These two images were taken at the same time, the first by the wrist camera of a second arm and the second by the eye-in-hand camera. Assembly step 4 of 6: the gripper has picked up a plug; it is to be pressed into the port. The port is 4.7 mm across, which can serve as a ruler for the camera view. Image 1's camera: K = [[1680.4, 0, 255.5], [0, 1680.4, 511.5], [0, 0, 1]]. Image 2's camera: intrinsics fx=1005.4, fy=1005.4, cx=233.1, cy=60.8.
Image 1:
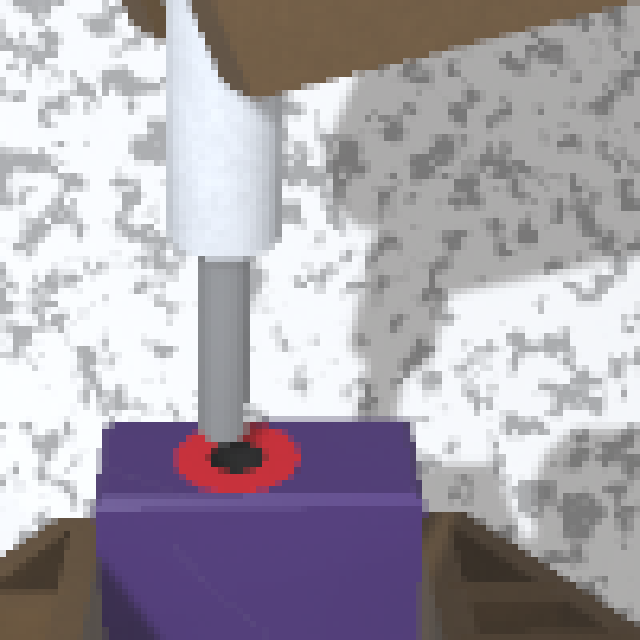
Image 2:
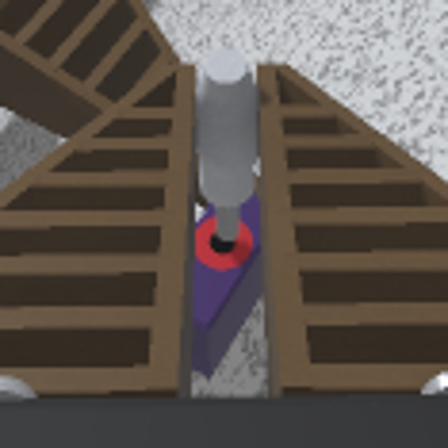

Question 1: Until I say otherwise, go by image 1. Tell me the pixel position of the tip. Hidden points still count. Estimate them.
[222, 435]

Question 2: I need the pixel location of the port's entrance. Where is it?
[237, 457]

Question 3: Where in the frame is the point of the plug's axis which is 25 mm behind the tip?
[225, 146]

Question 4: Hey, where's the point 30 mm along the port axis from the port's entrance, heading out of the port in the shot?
[227, 109]

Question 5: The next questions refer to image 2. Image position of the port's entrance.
[222, 242]

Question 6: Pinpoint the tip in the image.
[227, 232]

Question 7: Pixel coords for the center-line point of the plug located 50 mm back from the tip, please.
[226, 67]

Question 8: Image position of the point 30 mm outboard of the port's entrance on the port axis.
[222, 149]

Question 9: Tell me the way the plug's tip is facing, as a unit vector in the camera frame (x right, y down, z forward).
[0.00, 0.57, 0.82]

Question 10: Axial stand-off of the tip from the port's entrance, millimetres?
2.0 mm

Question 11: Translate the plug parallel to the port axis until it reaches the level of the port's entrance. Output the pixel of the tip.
[227, 237]

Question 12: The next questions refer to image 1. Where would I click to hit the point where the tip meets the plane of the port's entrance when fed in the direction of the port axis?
[223, 455]

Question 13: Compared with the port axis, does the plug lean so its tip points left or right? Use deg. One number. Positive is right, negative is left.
-2.1

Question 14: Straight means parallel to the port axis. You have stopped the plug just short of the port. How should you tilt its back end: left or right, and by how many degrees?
Left, 2.1°

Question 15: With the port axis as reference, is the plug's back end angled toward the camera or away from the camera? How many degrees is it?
Away, 0.6 degrees
